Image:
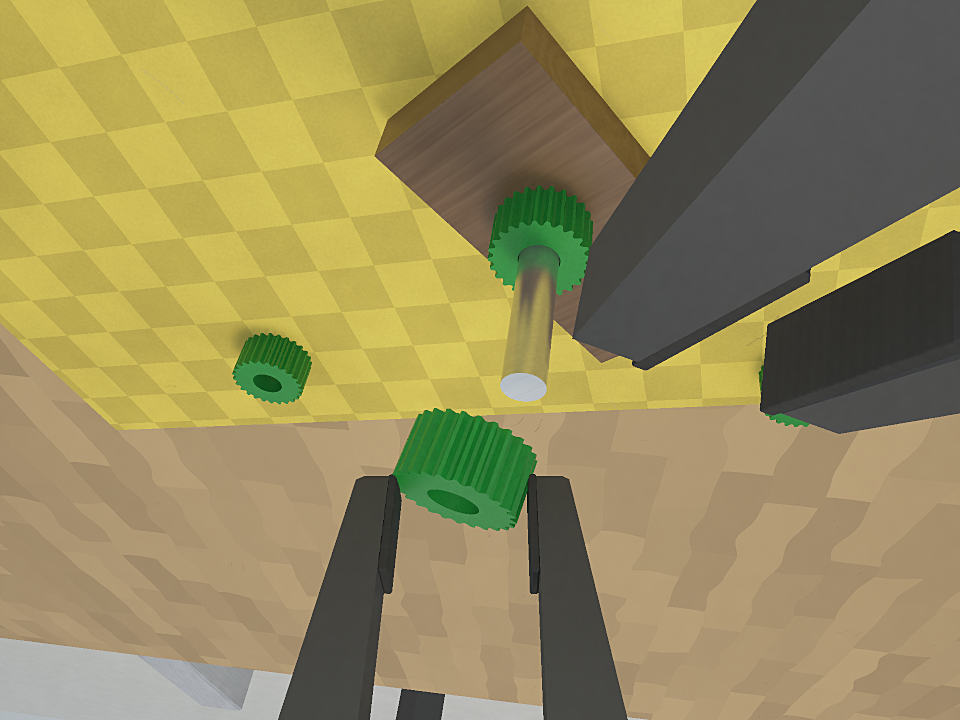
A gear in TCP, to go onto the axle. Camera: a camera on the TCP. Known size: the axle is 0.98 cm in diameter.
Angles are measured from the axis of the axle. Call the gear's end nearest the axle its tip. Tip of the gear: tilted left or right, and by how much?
Right by 11.0°
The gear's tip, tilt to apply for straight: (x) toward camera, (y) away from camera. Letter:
y
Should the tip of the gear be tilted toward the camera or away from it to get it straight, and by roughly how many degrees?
Away from the camera, 9.9°
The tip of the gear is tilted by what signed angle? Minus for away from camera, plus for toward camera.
+9.9°
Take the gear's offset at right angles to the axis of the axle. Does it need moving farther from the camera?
Yes.
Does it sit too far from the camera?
No.
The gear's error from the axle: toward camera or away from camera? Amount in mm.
Toward camera, 1.7 mm.
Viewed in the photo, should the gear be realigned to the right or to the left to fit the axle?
Right
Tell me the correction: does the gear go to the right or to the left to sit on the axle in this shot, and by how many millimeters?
To the right, 7.9 millimeters
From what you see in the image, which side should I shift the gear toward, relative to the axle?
The right
